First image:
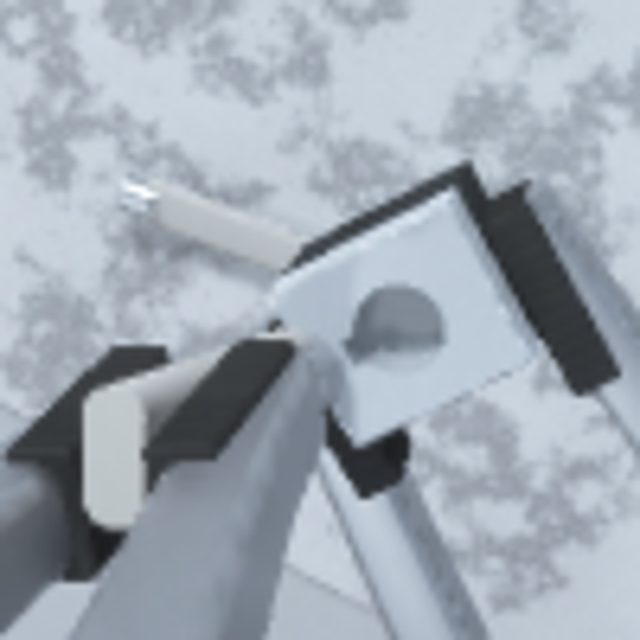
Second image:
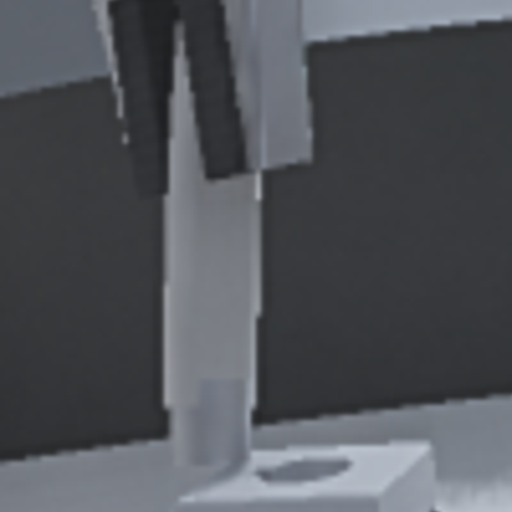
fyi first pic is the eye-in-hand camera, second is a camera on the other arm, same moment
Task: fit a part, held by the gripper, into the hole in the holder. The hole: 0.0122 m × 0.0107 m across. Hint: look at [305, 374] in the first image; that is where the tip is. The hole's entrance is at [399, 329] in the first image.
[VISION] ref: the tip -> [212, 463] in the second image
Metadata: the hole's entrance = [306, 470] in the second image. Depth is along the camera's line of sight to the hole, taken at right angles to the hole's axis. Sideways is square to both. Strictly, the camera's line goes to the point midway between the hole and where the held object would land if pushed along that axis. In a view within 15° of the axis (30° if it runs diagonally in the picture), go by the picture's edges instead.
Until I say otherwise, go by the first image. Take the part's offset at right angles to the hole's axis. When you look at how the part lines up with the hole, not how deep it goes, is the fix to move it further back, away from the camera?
No

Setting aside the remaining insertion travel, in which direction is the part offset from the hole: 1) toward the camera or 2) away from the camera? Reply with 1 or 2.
2

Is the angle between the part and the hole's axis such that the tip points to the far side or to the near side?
Far side

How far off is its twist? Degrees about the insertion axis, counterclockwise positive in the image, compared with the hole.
-29

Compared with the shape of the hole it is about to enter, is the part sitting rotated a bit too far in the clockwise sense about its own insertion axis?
Yes

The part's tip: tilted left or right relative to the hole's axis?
Right

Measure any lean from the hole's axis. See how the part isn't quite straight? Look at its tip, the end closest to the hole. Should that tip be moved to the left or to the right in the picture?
Left
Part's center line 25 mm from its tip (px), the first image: [236, 404]
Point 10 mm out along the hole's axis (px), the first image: [385, 359]
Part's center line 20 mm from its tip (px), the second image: [211, 288]
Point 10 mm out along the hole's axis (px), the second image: [294, 382]
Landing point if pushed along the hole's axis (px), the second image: [213, 473]
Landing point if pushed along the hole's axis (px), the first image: [308, 371]

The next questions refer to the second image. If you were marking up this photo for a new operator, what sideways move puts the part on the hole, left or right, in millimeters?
Right, 10.6 mm

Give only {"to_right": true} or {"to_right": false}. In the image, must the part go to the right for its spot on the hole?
{"to_right": true}
